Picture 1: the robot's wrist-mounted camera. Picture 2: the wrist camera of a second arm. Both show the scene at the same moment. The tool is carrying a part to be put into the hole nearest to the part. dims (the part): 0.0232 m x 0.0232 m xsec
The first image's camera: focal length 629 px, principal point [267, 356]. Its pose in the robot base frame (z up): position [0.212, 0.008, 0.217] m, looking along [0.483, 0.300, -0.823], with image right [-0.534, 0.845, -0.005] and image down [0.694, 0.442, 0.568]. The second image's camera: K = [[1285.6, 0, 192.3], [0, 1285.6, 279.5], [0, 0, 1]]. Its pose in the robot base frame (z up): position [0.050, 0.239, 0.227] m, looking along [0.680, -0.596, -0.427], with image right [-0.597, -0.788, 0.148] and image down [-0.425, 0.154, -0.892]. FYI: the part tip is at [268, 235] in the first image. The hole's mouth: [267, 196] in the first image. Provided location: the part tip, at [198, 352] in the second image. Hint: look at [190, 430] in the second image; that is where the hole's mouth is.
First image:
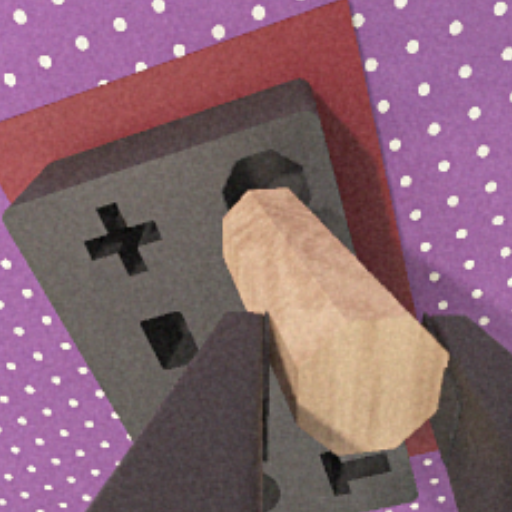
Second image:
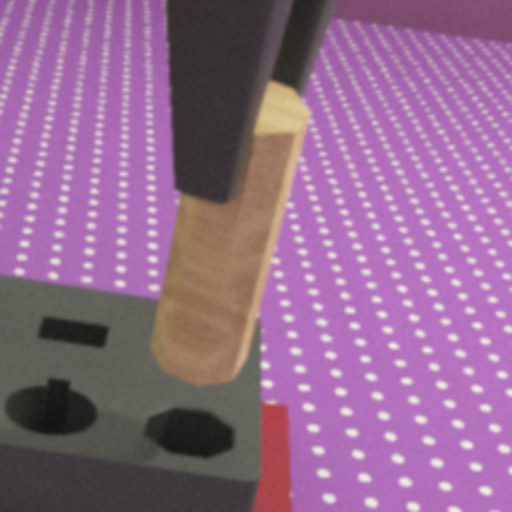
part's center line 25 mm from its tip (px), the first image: [291, 270]
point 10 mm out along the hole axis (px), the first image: [266, 209]
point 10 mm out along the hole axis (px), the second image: [195, 398]
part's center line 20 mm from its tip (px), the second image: [211, 293]
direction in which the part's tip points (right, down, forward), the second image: [-0.17, 0.76, 0.62]
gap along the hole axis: 23.7 mm
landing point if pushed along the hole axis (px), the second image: [184, 429]
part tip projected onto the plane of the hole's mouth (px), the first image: [268, 200]
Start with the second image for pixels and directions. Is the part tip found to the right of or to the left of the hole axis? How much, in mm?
1.5 mm left
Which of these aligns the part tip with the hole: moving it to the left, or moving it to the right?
right
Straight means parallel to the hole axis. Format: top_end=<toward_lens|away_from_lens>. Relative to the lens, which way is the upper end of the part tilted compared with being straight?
top_end=toward_lens
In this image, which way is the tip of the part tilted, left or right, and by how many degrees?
Left, 2 degrees
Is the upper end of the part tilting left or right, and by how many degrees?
Right, 2 degrees
